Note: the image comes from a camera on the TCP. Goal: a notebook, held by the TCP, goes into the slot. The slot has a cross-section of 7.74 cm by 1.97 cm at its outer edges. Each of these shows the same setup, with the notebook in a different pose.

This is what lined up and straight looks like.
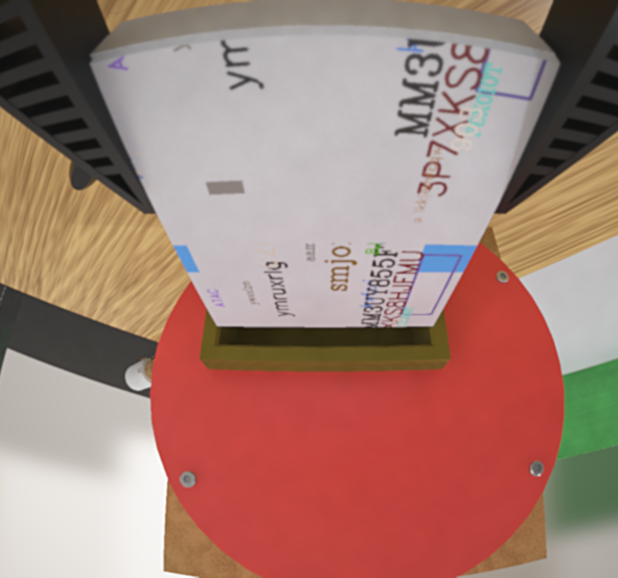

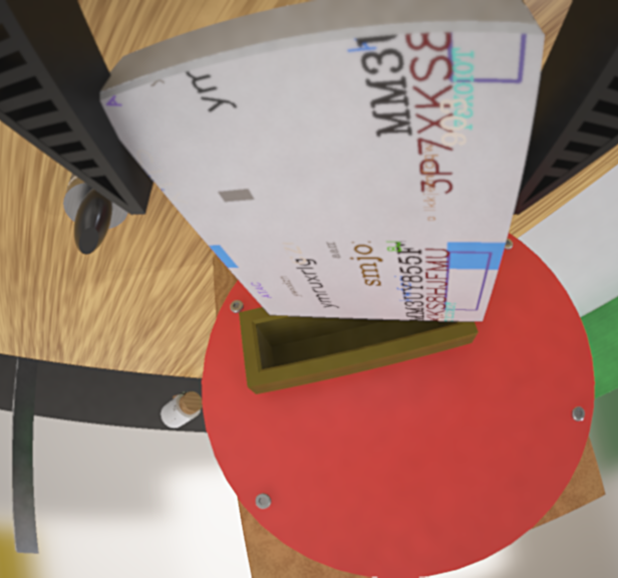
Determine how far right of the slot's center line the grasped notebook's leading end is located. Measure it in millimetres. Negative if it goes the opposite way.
7.4

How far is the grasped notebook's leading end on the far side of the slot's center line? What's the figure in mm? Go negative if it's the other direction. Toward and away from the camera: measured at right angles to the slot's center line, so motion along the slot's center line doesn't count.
0.6

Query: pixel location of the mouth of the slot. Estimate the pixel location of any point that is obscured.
[355, 323]

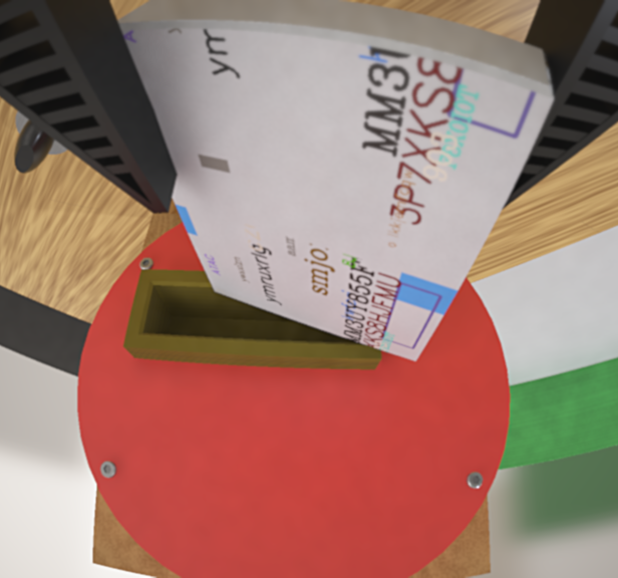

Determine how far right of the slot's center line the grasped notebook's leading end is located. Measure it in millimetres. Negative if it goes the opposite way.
23.3

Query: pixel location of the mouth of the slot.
[251, 311]

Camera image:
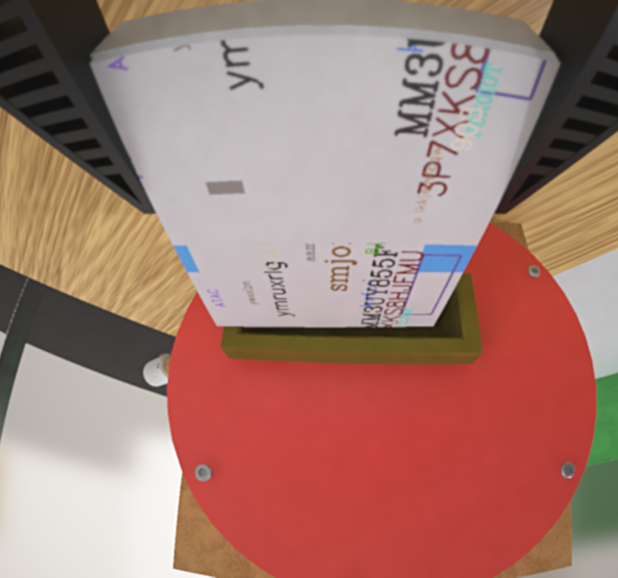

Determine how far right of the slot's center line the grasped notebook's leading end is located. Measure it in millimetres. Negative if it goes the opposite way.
-9.6

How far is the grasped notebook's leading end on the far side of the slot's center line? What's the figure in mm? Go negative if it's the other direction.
-0.7

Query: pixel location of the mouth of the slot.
[352, 309]

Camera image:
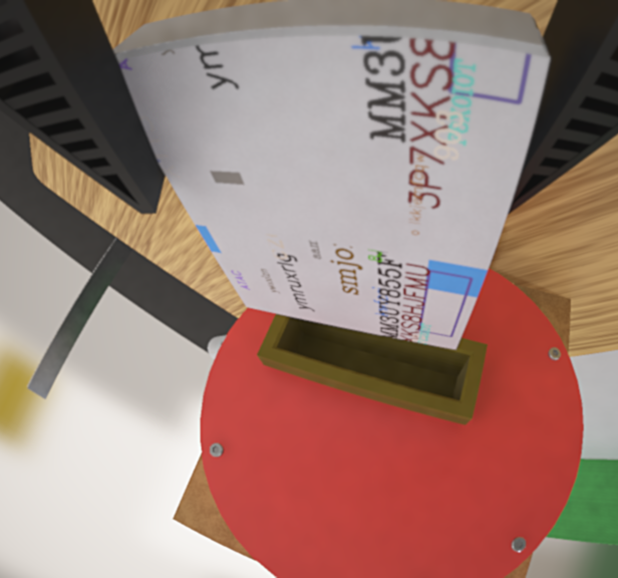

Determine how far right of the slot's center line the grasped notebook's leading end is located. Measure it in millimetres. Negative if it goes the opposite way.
-6.7

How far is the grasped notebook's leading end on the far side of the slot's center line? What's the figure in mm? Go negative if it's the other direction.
3.8

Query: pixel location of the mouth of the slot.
[372, 351]

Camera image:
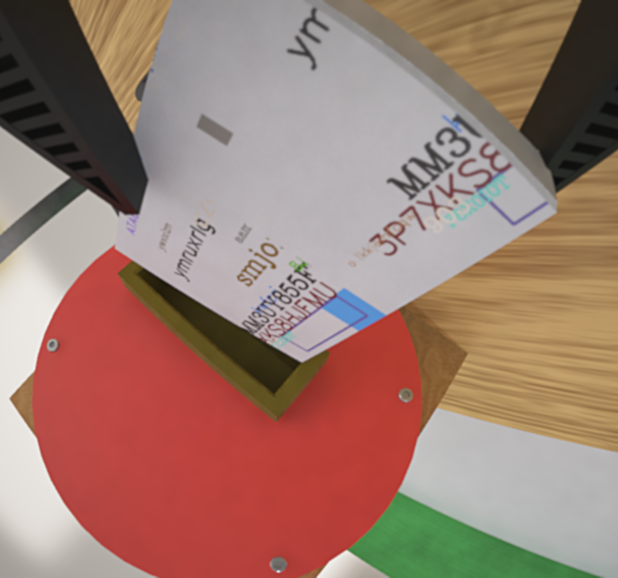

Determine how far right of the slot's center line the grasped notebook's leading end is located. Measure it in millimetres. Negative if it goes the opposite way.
2.5

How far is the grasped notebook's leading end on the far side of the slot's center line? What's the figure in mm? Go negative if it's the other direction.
-4.5

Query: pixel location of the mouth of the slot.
[215, 311]

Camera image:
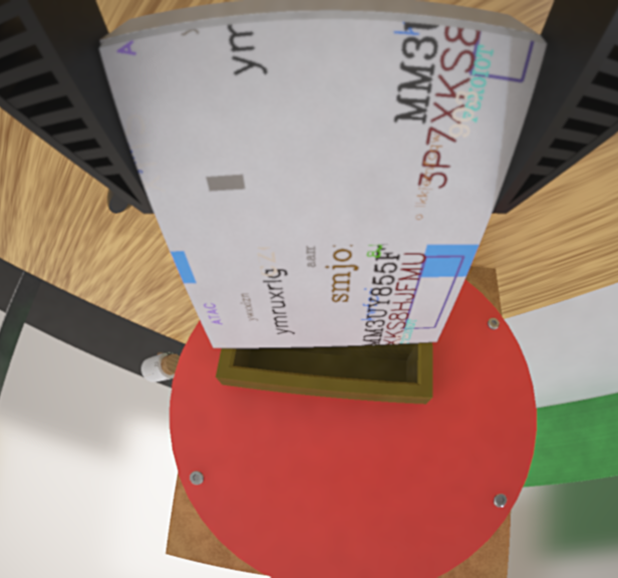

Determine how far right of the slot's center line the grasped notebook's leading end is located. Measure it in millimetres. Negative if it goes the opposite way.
-0.8

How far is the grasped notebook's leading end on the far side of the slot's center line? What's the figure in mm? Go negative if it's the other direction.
-4.0

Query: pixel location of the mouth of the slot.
[326, 352]
